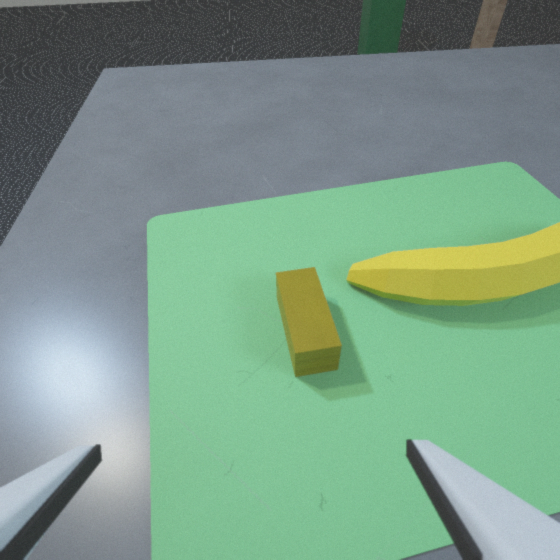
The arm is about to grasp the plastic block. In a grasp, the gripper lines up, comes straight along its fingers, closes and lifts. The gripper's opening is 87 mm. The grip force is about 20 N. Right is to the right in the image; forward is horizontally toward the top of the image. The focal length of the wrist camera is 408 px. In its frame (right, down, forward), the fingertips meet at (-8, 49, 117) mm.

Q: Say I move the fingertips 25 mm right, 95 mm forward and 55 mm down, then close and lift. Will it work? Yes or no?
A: Yes

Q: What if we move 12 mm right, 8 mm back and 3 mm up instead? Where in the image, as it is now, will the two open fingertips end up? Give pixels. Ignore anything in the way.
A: (132, 477) and (457, 472)

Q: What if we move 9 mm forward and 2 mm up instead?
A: (109, 418) and (400, 413)
